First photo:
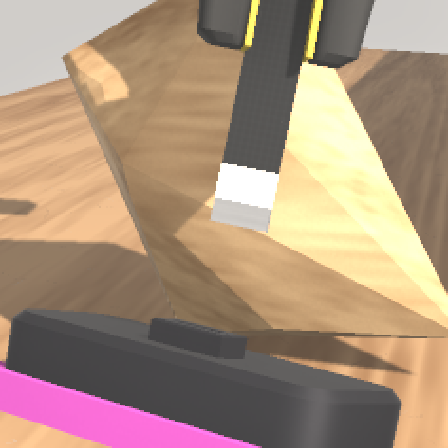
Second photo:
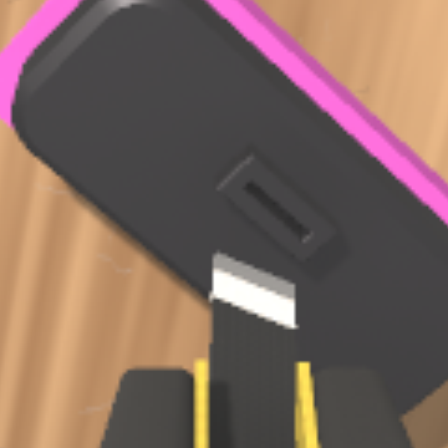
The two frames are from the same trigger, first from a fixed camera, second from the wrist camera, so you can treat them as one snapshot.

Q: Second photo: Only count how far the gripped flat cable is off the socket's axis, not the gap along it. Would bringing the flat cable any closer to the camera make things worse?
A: Yes
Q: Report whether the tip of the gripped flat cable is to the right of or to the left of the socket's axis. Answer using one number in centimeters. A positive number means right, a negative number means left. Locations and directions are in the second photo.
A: -0.3
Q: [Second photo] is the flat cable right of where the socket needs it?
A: no
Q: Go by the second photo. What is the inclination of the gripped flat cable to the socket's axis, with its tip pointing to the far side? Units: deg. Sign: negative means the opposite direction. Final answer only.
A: -1
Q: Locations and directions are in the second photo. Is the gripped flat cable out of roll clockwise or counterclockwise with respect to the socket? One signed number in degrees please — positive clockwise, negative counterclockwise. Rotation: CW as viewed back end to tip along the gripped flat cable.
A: -19
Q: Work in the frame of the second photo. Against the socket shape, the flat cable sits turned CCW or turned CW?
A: CCW
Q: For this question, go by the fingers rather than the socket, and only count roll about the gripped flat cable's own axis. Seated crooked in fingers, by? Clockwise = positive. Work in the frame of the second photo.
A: +24°
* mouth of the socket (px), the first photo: (199, 326)
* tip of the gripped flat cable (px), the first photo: (238, 226)
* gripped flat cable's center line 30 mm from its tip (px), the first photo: (274, 51)
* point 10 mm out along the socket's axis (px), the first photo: (209, 269)
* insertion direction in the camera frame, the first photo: [-0.18, 0.98, 0.10]
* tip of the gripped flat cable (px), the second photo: (254, 271)
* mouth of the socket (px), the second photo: (277, 212)
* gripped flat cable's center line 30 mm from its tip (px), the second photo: (253, 416)
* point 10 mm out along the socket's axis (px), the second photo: (280, 247)
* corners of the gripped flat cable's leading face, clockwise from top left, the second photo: (216, 252), (294, 284), (291, 289), (213, 257)
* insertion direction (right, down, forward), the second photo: [-0.01, -0.48, 0.88]
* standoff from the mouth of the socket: 1.8 cm
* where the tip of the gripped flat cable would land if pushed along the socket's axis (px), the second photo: (250, 204)
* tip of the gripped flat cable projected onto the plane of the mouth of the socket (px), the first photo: (220, 330)
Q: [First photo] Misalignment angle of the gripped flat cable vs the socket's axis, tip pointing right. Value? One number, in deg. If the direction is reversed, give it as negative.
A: -2
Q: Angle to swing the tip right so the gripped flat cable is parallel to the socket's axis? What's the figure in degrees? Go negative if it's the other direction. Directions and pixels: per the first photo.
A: 2
